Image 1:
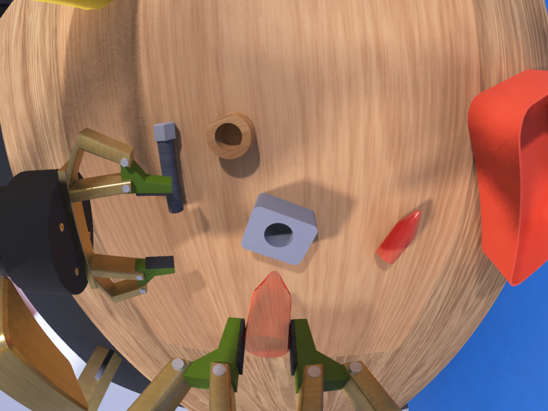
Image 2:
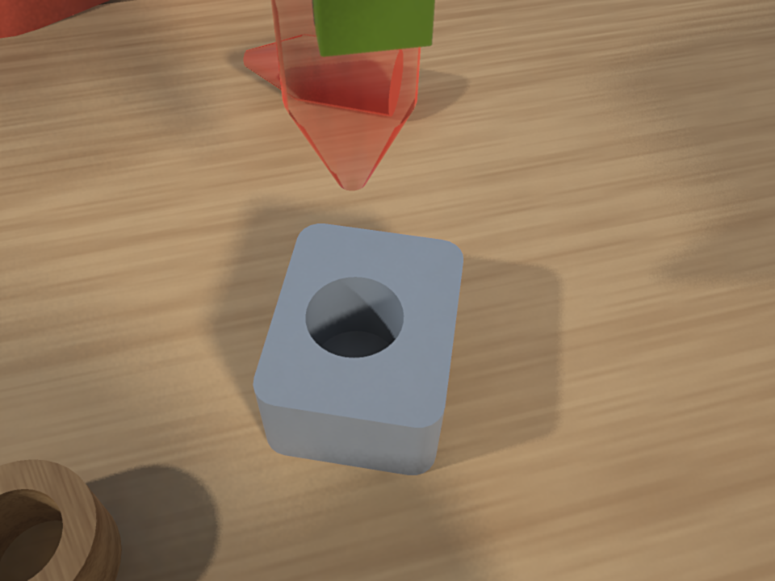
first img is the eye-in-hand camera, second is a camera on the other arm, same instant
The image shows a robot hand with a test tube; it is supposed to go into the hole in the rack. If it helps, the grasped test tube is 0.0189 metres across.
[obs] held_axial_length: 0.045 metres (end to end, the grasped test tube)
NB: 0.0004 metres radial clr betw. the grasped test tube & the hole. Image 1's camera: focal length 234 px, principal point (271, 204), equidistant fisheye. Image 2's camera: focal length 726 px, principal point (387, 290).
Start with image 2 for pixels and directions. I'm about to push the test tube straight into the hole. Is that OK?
Yes. It's lined up and straight, so slide it straight in.
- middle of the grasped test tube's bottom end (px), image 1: (274, 273)
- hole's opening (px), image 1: (278, 235)
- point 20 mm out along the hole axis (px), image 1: (276, 254)
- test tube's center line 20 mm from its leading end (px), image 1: (271, 302)
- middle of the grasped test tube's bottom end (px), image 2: (352, 180)
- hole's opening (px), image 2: (354, 315)
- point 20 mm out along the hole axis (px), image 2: (353, 251)
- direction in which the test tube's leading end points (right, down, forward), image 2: [-0.02, 0.60, 0.80]
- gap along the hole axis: 37.4 mm
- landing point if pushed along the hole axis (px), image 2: (355, 314)
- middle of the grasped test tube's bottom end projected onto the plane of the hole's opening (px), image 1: (279, 235)
